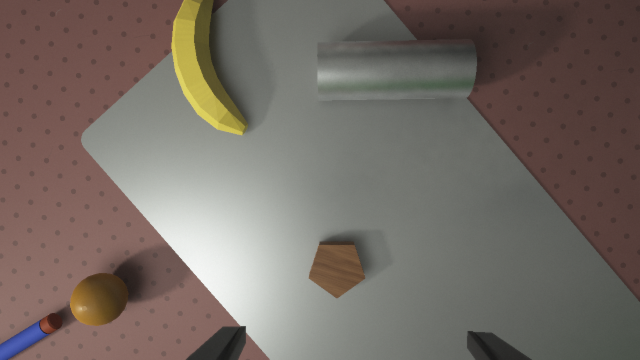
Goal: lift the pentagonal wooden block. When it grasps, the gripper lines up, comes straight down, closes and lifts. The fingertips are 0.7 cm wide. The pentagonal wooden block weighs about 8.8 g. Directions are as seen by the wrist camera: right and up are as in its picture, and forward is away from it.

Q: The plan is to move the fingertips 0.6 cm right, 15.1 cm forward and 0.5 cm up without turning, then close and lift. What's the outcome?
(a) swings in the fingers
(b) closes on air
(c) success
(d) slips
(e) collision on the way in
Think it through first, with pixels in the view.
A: Open fingertips: [291, 250] and [401, 252]
Their height above the table: 0.8 cm
Way in: clear.
The fingers overlap it by 0.5 cm from their tips.
Width at the pads: 3.0 cm
Once gripped, the pads press on it about 20° from head-on.
Weight: about 8.8 g
Center of mass: [336, 266], 1.2 cm horizontally from the middle of where it's gripped
The pads can hold that.
Answer: c

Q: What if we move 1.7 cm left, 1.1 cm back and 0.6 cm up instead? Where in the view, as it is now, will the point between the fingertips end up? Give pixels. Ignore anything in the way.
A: [308, 331]

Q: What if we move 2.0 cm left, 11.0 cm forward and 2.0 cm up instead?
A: [309, 239]

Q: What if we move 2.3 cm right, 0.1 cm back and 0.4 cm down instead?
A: [417, 349]

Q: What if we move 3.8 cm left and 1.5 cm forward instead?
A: [260, 321]
